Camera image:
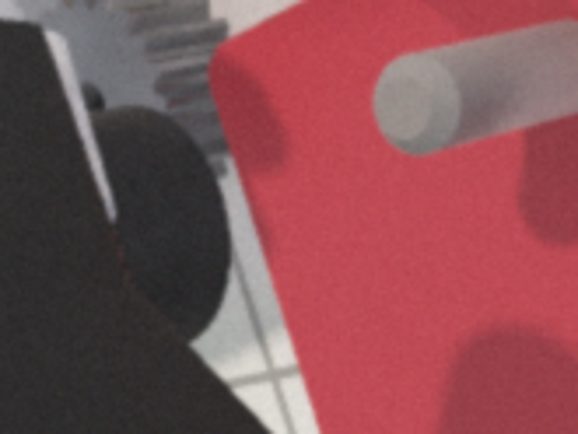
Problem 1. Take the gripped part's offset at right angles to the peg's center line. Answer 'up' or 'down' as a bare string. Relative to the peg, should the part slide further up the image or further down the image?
up
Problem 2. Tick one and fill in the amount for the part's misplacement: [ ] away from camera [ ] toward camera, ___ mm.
Away from camera, 3 mm
